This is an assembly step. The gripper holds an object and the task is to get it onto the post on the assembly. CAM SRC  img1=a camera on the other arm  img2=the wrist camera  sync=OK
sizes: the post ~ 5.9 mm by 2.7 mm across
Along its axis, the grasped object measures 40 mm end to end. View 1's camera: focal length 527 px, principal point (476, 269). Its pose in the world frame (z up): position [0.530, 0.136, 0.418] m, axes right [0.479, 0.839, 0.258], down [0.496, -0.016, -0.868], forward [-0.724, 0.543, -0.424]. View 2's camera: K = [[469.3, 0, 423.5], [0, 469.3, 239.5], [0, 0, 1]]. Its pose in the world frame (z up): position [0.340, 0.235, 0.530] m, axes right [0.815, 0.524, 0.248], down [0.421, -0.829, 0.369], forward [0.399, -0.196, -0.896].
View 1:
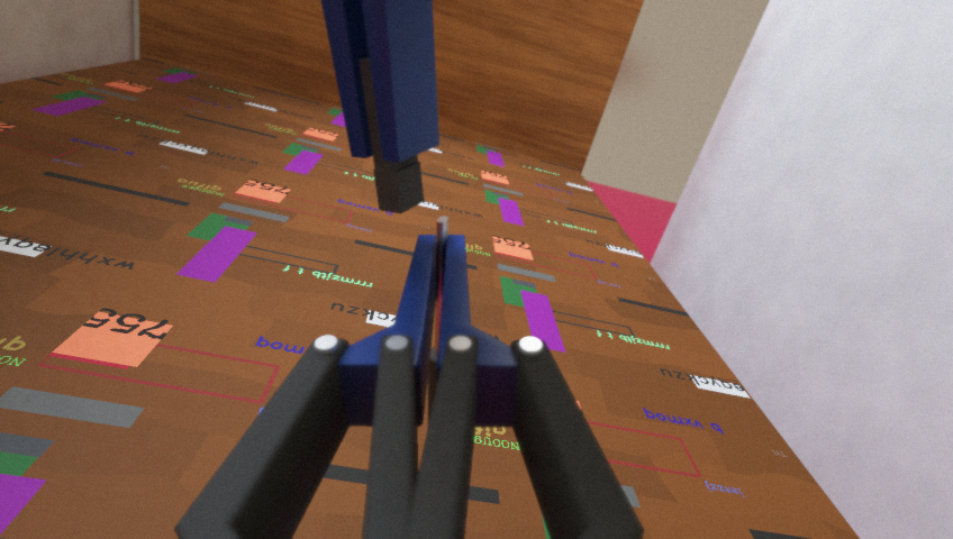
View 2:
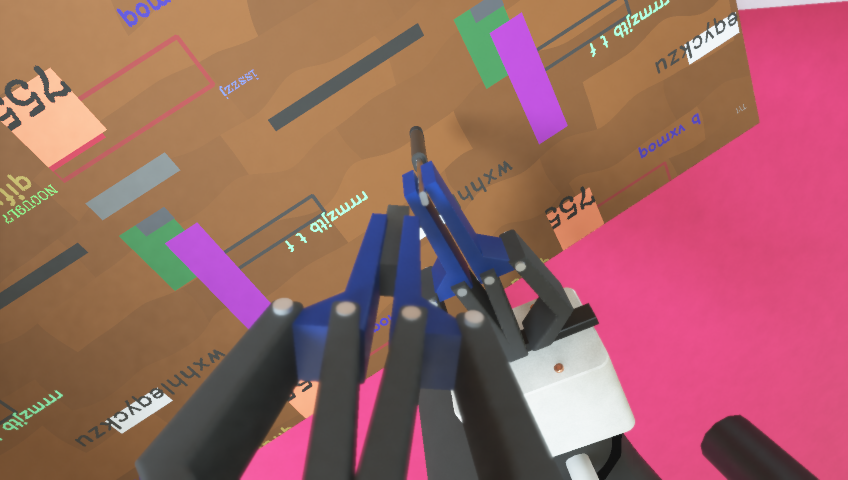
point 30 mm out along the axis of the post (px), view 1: (444, 114)
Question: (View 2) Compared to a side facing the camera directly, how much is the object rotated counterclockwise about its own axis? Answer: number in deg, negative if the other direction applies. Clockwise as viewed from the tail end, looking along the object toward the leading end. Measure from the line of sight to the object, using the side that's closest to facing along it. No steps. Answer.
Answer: +6
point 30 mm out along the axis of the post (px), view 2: (427, 231)
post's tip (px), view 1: (442, 219)
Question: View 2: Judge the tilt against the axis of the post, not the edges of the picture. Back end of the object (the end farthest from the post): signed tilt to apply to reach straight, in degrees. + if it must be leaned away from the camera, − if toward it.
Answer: -5°
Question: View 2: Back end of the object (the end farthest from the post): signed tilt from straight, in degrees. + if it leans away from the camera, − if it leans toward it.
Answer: 5°
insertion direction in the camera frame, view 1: [-0.04, 0.91, 0.40]
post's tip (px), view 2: (423, 198)
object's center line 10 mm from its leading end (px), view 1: (397, 172)
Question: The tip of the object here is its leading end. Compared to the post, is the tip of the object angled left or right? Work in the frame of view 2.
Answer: Right.
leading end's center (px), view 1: (402, 205)
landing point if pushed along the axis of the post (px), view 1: (402, 218)
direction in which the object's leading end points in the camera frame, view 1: [0.05, 0.89, 0.45]
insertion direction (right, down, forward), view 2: [-0.04, -0.44, 0.90]
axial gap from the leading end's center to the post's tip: 3.9 mm
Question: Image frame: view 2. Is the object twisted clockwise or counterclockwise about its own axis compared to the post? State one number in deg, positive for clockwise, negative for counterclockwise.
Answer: +20
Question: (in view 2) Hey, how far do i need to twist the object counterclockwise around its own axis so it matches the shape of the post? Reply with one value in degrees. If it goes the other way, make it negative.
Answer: +20
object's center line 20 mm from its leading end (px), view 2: (394, 246)
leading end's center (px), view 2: (398, 218)
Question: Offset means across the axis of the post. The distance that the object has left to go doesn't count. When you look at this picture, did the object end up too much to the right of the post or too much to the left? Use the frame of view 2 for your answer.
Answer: left
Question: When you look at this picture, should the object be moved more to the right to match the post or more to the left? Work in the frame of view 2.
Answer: right
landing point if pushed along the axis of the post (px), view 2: (398, 214)
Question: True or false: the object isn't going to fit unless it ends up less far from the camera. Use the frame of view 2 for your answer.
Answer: True
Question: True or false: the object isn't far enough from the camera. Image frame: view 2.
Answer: False
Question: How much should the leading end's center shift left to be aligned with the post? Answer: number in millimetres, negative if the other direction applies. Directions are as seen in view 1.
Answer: -11.8
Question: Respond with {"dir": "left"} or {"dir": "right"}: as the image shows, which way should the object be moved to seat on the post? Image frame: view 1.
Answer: {"dir": "right"}
